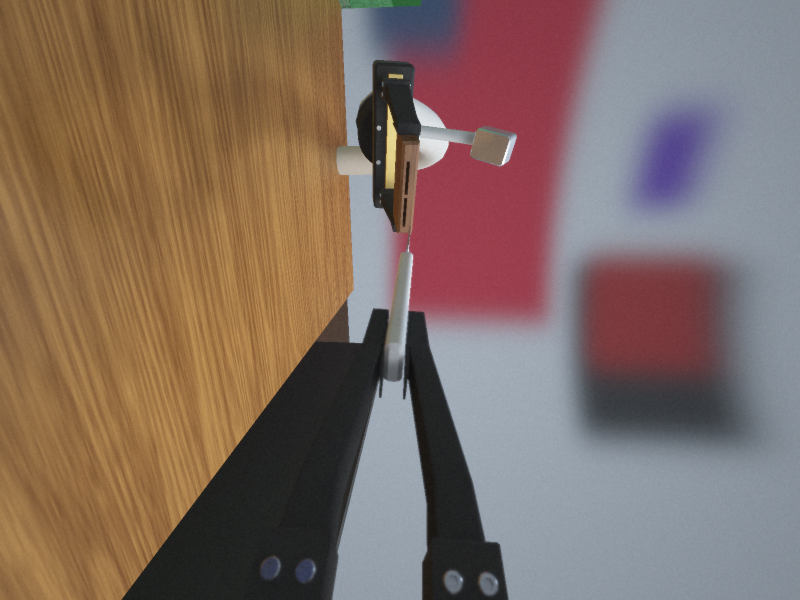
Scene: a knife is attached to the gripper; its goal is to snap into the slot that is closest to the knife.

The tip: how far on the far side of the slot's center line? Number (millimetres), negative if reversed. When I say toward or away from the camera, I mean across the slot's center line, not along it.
7.8

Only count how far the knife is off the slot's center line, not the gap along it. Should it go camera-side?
Yes.

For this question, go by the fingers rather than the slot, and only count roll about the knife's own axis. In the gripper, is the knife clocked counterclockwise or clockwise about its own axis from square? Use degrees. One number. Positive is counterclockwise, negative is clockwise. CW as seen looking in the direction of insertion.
0

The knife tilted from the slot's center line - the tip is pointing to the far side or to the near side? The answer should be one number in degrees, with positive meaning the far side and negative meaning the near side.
10

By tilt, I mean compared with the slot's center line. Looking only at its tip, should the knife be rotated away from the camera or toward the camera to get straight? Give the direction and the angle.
Toward the camera, 10°

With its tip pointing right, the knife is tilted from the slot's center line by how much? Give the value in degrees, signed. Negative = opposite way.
9

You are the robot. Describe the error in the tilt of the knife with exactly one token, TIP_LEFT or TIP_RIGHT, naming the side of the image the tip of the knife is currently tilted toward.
TIP_RIGHT

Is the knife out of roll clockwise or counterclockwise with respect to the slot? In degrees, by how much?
1 degree clockwise
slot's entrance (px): (404, 212)
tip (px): (409, 239)
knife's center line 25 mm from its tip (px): (407, 253)
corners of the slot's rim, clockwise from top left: (404, 198), (407, 198), (405, 226), (402, 226)
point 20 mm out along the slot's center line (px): (408, 224)
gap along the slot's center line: 28.4 mm
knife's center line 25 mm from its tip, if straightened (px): (414, 257)
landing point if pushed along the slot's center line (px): (404, 222)
